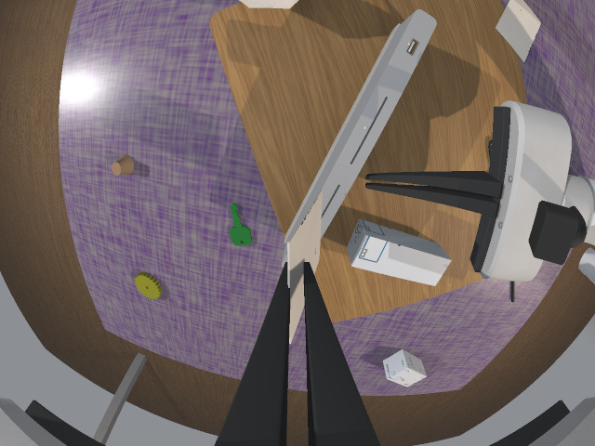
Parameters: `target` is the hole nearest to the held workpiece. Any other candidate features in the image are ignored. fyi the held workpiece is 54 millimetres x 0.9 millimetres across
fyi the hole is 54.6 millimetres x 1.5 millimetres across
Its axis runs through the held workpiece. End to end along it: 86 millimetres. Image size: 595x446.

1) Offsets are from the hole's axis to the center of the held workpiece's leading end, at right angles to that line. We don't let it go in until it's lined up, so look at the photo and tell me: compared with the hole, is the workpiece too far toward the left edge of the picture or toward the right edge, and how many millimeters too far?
Toward the left edge, 2 mm
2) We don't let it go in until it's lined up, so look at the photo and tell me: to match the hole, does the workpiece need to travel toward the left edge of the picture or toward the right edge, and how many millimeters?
Toward the right edge, 2 mm
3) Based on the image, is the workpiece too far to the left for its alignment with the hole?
Yes
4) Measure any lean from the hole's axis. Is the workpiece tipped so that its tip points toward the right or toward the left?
Its tip points toward the right.
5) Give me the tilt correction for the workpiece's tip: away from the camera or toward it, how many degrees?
Toward the camera, 5°
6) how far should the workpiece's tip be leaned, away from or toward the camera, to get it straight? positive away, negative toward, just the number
-5°
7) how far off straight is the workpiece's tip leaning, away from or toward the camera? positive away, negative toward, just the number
+5°
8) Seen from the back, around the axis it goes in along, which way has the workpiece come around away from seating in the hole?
Counterclockwise
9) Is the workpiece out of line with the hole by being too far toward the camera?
No
